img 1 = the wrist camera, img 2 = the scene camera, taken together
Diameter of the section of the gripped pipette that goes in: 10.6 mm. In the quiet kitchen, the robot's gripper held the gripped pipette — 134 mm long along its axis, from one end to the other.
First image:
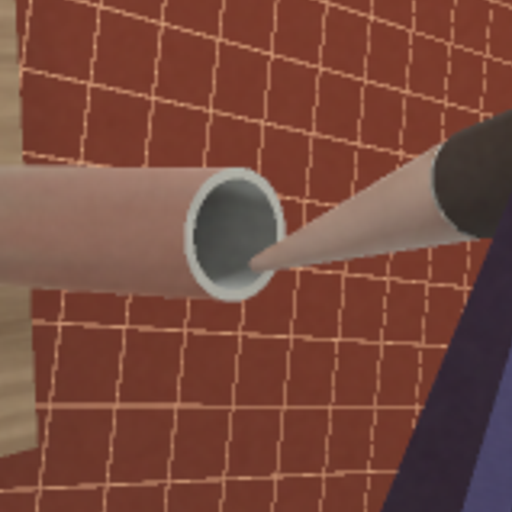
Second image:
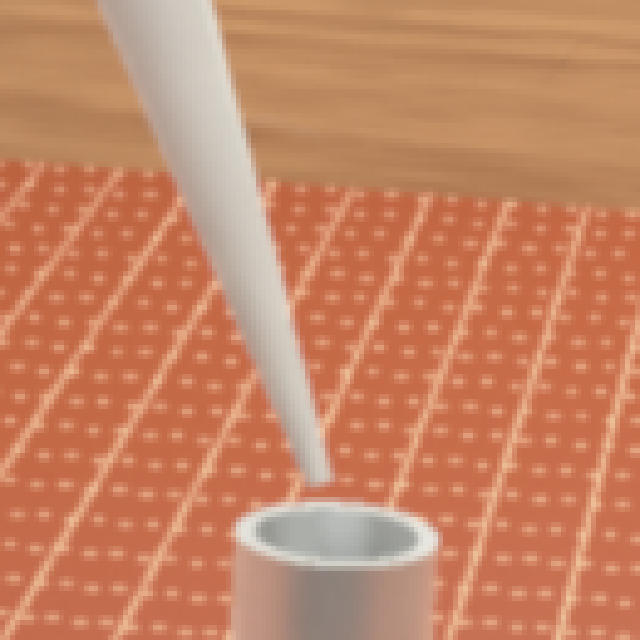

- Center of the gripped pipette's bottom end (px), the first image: (257,264)
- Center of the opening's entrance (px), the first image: (236,234)
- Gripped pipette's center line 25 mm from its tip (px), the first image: (346,231)
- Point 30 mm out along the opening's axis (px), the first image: (422,240)
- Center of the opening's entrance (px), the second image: (337,534)
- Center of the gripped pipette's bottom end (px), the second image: (319,483)
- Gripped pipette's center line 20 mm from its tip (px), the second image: (241,254)
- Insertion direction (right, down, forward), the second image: [-0.05, 0.96, 0.27]
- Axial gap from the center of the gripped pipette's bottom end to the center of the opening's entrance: 5.5 mm
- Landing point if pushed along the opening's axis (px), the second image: (316,546)
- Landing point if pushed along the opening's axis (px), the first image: (225,262)
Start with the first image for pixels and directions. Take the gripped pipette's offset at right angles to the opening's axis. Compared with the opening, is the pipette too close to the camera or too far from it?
Too close
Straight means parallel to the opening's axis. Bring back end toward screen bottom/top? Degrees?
Toward screen bottom, 10°
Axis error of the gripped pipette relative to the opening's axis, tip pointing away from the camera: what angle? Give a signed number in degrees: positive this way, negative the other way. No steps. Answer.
+23
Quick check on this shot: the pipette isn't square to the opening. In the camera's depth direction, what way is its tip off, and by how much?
Away from the camera, 23°
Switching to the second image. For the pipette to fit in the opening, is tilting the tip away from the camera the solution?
Yes
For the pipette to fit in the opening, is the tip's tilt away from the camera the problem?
No
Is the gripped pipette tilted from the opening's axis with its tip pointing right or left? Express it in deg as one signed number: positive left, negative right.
-22
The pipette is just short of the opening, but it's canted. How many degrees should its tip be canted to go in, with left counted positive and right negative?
+22°
